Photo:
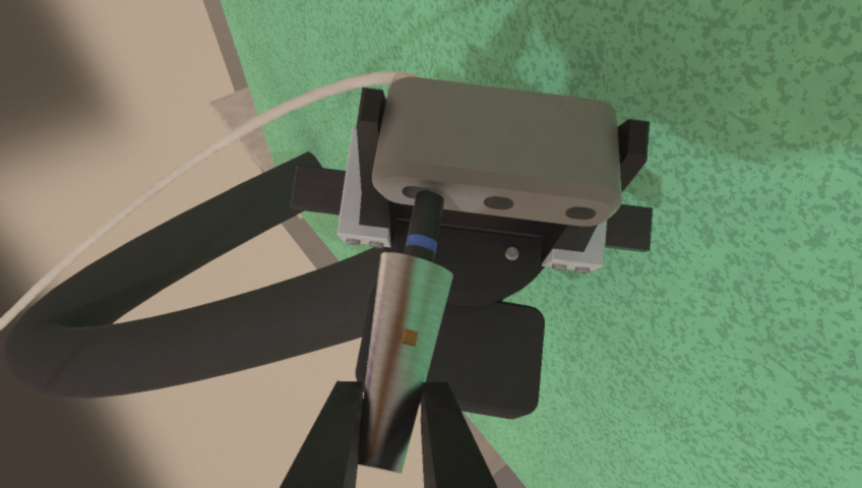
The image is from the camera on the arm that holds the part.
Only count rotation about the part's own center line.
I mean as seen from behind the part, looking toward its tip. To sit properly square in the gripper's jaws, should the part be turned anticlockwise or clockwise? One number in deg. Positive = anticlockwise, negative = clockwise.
20

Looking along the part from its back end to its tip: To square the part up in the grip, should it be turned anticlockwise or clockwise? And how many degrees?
anticlockwise, 20°

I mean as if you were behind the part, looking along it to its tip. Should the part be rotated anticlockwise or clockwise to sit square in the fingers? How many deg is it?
anticlockwise, 20°

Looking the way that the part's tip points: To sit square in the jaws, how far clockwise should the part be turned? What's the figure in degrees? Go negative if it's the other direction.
-20
